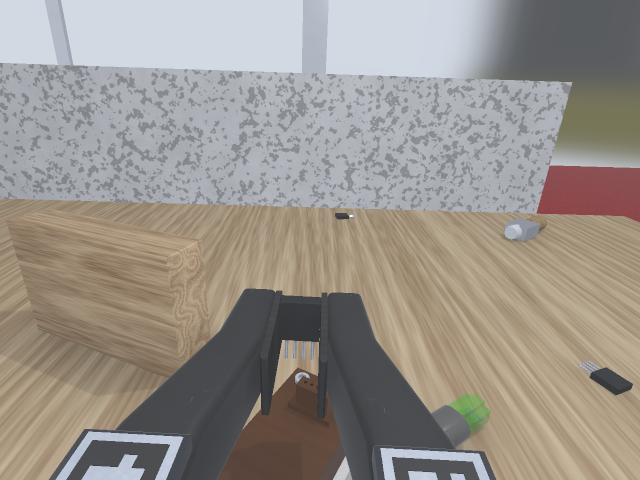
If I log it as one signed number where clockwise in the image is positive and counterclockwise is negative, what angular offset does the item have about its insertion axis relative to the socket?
-27°
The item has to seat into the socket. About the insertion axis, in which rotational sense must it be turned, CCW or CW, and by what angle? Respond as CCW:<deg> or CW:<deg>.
CW:27
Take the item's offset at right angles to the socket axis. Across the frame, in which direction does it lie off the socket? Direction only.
left
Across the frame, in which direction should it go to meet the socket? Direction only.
right
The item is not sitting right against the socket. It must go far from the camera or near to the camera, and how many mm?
Far from the camera, by 12 mm.
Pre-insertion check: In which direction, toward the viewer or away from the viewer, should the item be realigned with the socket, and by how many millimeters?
Away from the viewer, 12 mm
